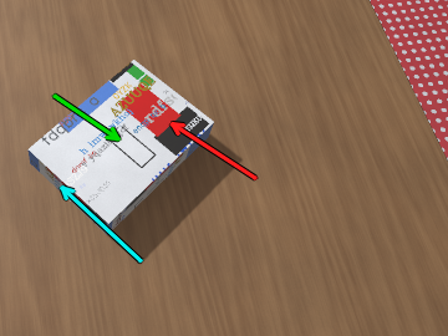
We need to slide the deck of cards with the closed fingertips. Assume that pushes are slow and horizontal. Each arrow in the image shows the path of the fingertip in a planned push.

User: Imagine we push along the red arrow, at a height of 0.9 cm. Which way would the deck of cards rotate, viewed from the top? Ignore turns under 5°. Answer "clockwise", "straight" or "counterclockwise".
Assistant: counterclockwise
